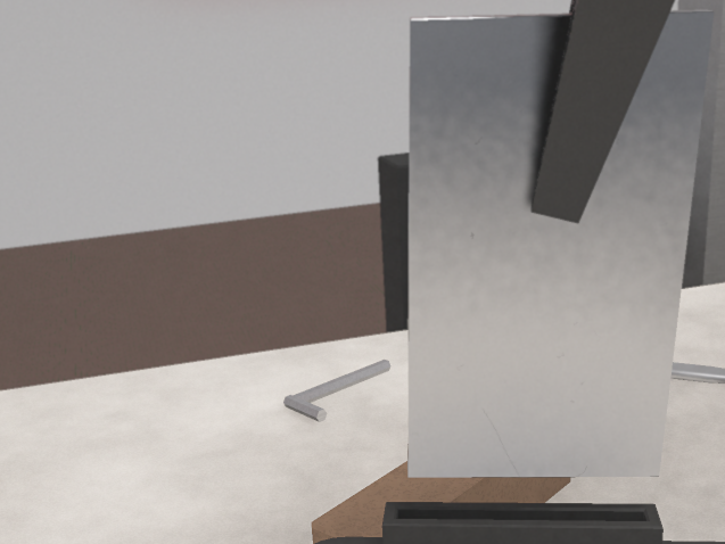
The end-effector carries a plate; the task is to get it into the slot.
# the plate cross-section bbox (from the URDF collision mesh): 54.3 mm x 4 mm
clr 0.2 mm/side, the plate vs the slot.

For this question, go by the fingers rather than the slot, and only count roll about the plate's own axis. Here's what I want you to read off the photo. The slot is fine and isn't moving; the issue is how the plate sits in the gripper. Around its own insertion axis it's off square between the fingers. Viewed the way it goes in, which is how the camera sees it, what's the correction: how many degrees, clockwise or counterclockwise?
9.1 degrees clockwise
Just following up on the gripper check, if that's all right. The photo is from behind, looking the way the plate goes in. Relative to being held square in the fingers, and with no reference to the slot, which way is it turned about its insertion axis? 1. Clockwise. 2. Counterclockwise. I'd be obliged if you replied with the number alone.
2
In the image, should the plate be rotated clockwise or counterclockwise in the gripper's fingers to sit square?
clockwise
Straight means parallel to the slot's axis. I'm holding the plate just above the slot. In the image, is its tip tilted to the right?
No
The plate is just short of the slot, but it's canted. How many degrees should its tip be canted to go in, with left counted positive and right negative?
-2.6°
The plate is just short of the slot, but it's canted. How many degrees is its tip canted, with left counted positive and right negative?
+2.6°
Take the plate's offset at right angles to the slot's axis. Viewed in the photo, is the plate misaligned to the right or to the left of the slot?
Right
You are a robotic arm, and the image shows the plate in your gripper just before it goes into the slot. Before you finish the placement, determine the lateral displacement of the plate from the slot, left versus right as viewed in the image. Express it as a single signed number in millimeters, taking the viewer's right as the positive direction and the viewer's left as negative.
+2.7 mm
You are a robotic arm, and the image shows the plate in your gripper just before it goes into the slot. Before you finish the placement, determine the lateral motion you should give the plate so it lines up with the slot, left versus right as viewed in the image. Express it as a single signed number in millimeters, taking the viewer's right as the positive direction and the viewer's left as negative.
-2.7 mm
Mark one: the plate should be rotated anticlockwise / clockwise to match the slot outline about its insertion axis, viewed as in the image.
clockwise
